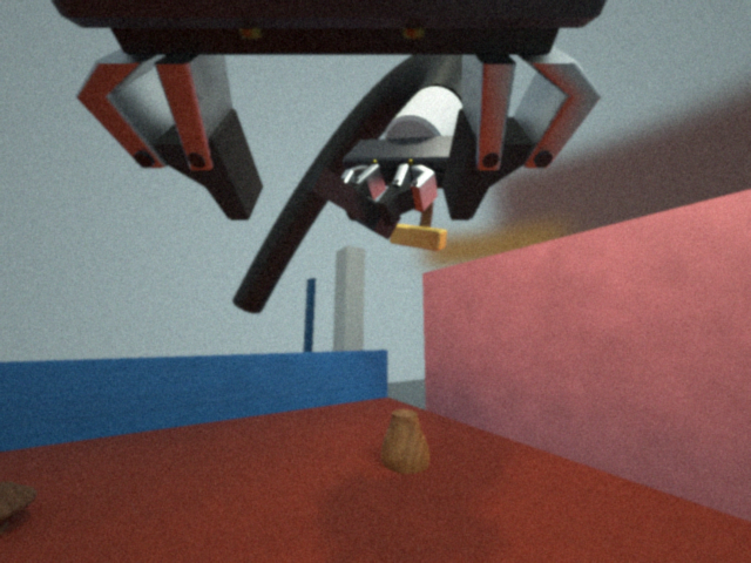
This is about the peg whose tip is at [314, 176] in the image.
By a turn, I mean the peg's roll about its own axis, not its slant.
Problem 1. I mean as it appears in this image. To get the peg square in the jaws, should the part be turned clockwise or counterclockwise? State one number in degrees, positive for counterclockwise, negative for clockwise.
19
